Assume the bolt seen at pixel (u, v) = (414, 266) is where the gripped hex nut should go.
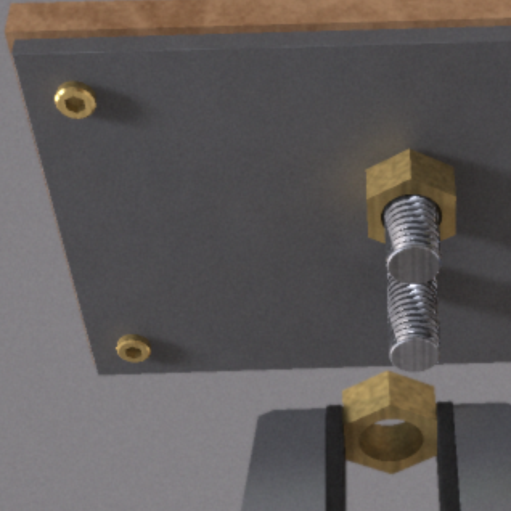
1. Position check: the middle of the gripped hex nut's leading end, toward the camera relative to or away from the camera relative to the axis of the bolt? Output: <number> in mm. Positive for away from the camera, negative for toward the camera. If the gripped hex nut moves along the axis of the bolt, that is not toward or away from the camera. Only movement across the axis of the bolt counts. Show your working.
Leading end at (388, 404), bolt at (414, 266)
Gap along the axis ≈ 11.3 mm
Pushed straight on, it lands at (386, 325)
Its miss has a component of 58.1 px away from the camera
Scale that way ≈ 6.48 px/mm
Offset = 58.1 / 6.48 = 9.0 mm
=> 9.0
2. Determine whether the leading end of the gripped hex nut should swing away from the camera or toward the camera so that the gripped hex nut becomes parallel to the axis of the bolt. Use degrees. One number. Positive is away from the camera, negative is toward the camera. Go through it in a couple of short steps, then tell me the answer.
If it were straight, the gripped hex nut would be seen about 50° from end-on
It's seen about 48° from end-on
Its rear end leans 50 - 48 = 2° toward the camera, so its leading end points away from the camera
=> -2
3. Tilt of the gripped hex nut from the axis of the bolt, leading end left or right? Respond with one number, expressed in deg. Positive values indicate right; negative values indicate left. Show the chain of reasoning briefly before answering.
Leading end at (388, 404)
10 mm back along its center line: (393, 477)
If it were straight, that would be at (391, 479)
The difference has a component of 2.4 px right
At about 9.85 px/mm, that's 2.4 / 9.85 = 0.2 mm
Its rear end leans asin(0.2 / 10) = 1° that way, so its leading end points left
=> -1
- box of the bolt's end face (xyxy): [386, 246, 441, 285]
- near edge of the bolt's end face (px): (413, 246)
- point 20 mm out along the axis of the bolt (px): (421, 411)
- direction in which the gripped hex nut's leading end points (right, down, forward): [-0.06, -0.77, 0.64]
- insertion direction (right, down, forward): [-0.04, -0.79, 0.62]
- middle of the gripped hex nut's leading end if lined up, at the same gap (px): (418, 345)
